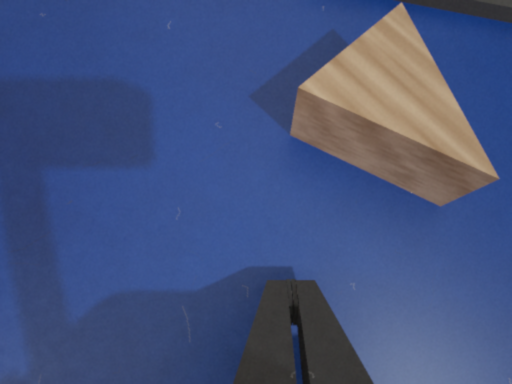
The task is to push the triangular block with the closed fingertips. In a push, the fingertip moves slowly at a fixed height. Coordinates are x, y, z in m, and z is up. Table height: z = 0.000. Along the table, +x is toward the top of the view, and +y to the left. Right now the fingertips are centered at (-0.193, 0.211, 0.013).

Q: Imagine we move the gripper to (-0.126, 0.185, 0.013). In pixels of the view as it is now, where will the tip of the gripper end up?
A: (348, 125)

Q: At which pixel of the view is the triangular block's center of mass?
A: (379, 113)

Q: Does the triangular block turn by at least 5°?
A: Yes.
